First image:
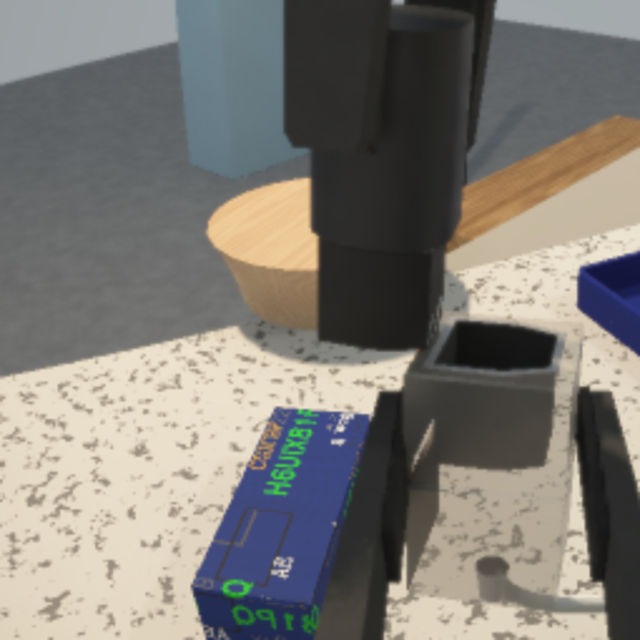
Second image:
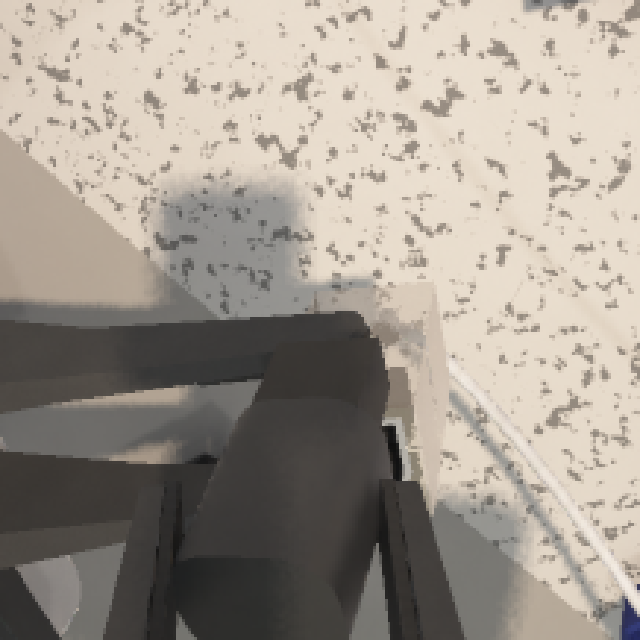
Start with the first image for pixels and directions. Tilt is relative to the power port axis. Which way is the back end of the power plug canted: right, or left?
It's canted right.

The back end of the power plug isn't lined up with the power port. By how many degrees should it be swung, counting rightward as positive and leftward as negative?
-3°

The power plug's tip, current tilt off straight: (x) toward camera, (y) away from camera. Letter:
y

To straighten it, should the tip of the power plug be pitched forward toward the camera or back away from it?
The tip should be pitched forward toward the camera.

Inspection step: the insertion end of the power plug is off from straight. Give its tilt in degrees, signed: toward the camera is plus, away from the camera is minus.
-4°

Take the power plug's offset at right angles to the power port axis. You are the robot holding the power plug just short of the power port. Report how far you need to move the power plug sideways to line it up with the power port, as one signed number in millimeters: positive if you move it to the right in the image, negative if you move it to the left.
+15 mm

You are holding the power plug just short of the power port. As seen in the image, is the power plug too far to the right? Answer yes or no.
No

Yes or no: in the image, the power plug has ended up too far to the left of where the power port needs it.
Yes

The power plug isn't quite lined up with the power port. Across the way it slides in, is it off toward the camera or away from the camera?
away

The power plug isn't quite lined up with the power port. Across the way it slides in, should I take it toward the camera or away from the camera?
toward

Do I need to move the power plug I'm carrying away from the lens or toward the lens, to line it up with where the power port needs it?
I need to move it toward the lens.
